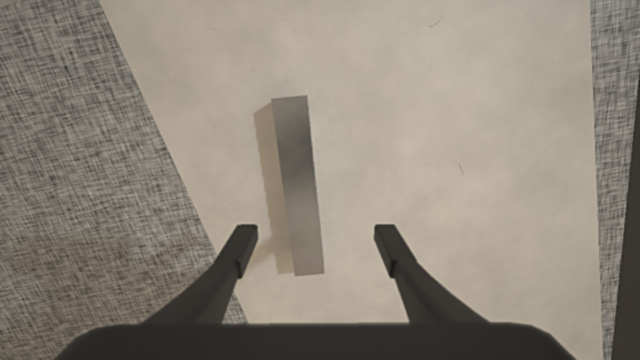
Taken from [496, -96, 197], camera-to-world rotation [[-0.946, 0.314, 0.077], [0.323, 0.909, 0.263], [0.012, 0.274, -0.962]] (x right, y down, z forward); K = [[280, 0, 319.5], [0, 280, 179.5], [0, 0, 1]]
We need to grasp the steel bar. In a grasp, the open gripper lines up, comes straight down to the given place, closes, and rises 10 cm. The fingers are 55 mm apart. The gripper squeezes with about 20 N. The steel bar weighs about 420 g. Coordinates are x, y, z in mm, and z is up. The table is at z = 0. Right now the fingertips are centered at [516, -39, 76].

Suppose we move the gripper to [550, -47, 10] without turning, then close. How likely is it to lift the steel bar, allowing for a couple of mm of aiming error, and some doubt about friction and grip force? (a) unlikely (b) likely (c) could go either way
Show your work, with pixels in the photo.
Open fingertips: [228, 195] and [306, 195]
Their height above the table: 10 mm
Way in: a finger hits the steel bar at [307, 205].
Answer: a
